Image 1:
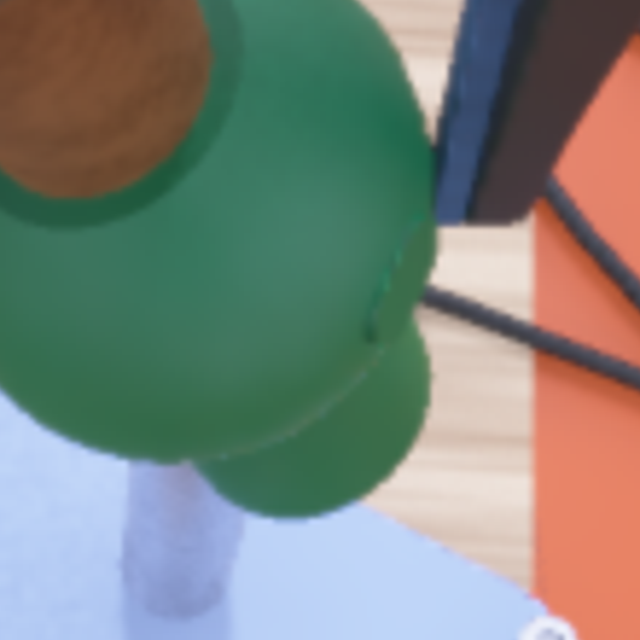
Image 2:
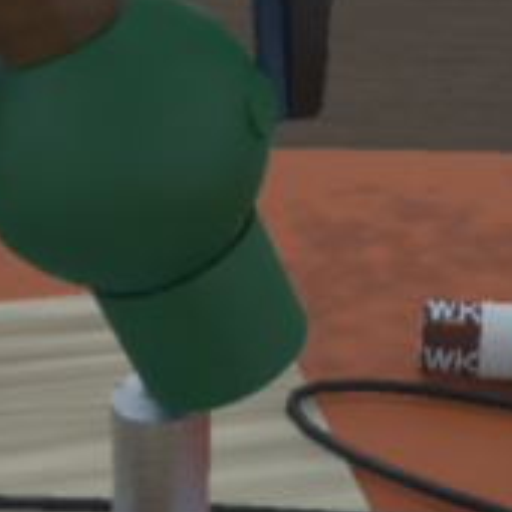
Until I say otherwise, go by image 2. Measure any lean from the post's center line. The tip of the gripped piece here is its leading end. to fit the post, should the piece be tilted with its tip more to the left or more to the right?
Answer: left

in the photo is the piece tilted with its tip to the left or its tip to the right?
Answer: right

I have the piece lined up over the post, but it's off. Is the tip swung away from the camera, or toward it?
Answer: Away from the camera.

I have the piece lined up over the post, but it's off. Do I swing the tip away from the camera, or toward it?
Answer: Toward the camera.

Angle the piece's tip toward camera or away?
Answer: toward

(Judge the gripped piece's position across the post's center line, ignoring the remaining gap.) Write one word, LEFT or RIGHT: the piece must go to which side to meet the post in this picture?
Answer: LEFT

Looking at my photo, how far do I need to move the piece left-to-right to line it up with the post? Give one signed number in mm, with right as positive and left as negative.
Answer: -8.1 mm

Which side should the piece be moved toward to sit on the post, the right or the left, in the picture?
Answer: left
